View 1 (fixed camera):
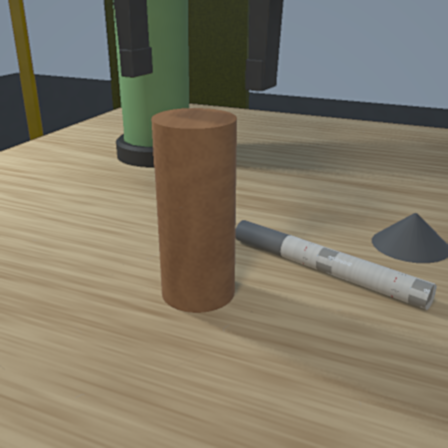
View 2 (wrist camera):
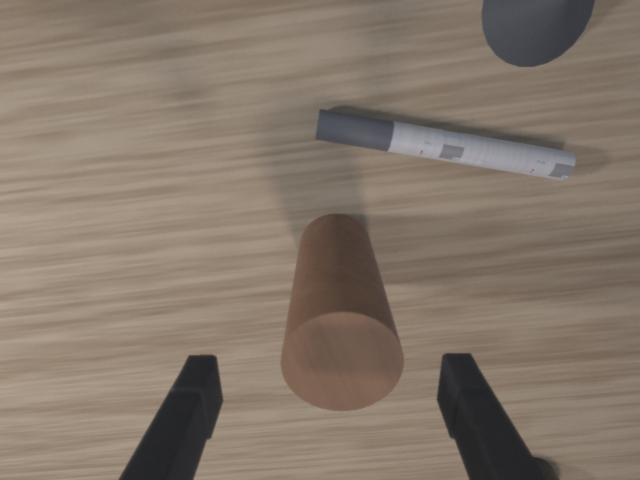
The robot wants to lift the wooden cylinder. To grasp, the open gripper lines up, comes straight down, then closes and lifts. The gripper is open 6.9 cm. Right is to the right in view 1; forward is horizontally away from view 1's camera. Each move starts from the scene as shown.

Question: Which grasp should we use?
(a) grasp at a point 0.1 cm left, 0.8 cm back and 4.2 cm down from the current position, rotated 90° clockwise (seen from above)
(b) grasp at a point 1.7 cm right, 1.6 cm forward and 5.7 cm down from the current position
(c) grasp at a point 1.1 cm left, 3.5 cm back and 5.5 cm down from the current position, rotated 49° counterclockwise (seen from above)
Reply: (a)

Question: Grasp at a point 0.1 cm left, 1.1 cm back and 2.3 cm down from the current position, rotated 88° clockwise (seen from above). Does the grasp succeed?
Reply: Yes

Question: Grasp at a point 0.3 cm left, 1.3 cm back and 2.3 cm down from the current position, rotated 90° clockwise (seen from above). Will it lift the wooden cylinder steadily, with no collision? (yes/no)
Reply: yes

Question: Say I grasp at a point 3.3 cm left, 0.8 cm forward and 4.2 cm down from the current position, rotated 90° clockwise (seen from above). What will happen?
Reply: The fingers miss it, and close on air.

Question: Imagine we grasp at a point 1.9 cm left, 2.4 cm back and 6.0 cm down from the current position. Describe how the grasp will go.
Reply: It slips out as the fingers close.

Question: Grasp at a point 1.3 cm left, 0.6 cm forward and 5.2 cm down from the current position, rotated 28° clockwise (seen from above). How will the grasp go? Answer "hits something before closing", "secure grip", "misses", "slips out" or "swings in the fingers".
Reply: hits something before closing

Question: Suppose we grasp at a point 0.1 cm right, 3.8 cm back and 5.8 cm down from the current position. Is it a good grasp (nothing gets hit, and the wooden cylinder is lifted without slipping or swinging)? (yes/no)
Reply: no
